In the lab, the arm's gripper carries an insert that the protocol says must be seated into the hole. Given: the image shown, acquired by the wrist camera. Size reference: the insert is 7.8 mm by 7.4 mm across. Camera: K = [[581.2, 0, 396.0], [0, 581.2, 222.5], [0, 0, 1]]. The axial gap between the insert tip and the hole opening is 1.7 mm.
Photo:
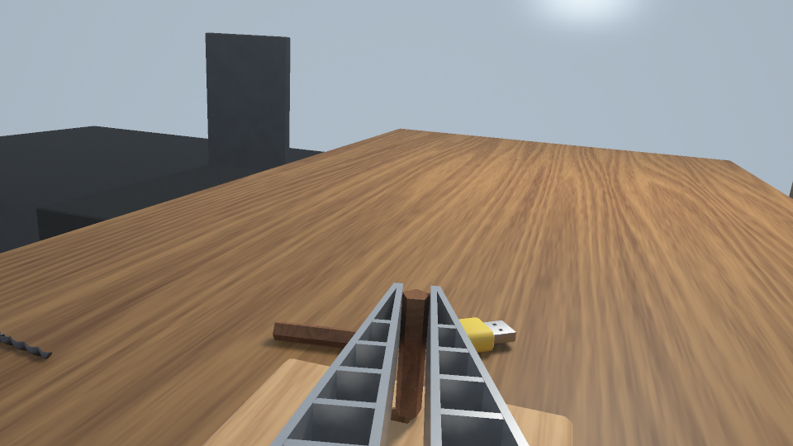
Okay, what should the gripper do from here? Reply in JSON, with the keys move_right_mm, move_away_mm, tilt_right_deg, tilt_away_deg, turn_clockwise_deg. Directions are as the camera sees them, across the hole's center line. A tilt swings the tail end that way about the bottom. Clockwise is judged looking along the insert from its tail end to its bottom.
{"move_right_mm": -1.8, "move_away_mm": 0.4, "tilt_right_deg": 0, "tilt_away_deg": 0, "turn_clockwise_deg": 13}
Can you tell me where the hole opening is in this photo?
(401, 414)
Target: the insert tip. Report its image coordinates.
(408, 410)
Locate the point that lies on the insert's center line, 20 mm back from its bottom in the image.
(412, 349)
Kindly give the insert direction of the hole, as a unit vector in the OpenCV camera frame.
[-0.06, 0.96, 0.27]
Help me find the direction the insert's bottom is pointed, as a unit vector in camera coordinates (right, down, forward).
[-0.06, 0.96, 0.27]
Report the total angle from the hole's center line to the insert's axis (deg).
0°
